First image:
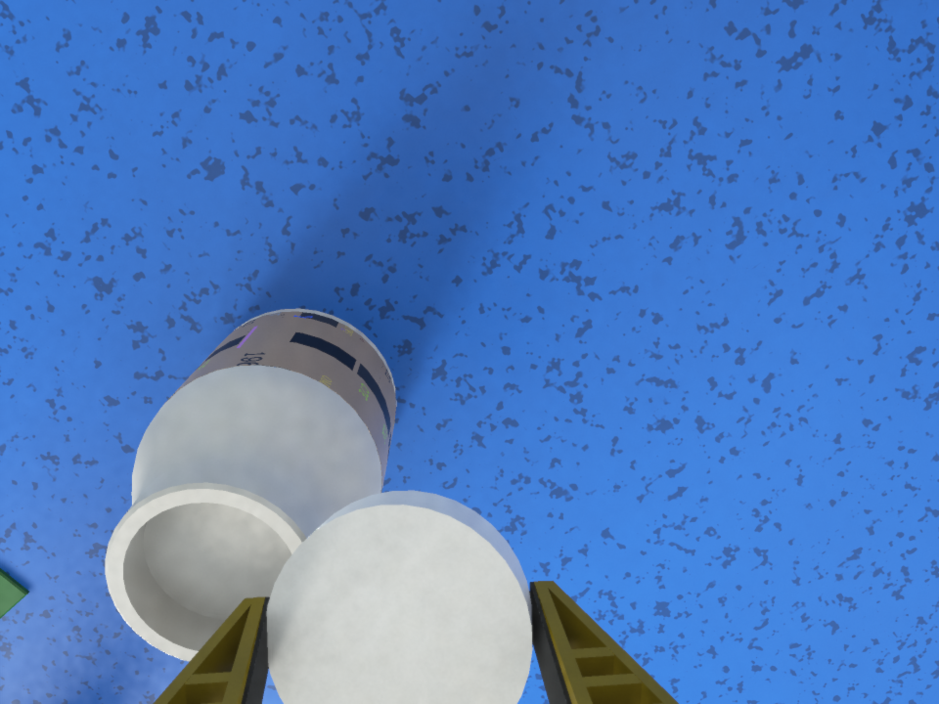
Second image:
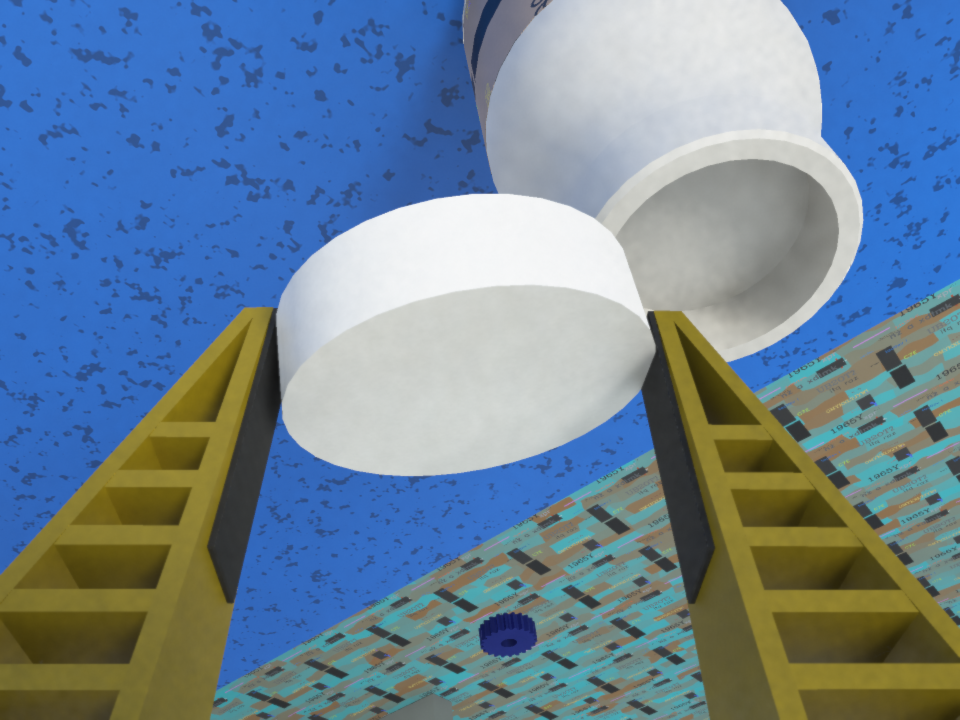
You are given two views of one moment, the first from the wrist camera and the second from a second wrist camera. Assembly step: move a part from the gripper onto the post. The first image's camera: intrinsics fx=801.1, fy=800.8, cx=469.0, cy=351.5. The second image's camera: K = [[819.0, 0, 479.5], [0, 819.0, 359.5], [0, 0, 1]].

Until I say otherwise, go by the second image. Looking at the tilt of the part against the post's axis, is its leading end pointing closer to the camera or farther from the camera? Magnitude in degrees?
closer, 17°
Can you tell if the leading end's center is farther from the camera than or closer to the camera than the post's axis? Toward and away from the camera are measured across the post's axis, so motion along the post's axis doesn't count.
closer
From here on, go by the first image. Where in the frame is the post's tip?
(211, 580)
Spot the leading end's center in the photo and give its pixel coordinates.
(407, 613)
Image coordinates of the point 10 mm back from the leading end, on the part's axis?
(400, 631)
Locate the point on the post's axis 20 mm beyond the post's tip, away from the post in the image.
(182, 639)
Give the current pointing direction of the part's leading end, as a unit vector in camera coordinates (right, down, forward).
[0.07, -0.02, 1.00]
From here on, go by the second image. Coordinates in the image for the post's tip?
(719, 266)
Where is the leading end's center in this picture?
(456, 314)
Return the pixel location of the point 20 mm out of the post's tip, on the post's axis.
(762, 347)
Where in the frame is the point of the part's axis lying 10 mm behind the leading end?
(467, 372)
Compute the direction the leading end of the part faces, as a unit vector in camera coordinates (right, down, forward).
[-0.18, -0.85, 0.50]
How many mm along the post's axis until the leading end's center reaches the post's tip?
10.6 mm
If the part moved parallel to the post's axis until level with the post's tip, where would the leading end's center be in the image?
(451, 272)
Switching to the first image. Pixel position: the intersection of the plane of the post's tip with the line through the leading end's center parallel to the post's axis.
(410, 583)
